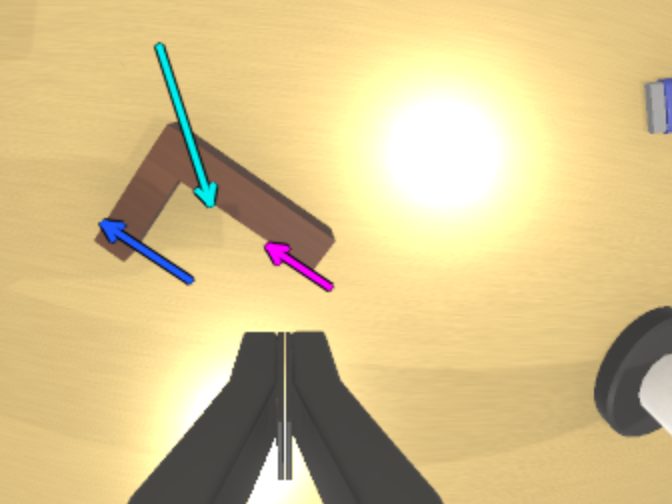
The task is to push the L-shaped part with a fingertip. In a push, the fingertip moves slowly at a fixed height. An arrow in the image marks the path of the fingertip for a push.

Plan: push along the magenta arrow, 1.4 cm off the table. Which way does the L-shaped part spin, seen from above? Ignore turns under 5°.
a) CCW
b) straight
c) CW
b
